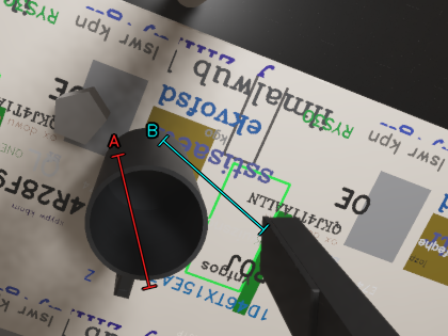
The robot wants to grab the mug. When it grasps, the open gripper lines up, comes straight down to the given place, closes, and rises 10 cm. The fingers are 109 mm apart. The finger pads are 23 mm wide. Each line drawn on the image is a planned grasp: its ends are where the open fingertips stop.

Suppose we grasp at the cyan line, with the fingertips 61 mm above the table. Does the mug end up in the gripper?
No.
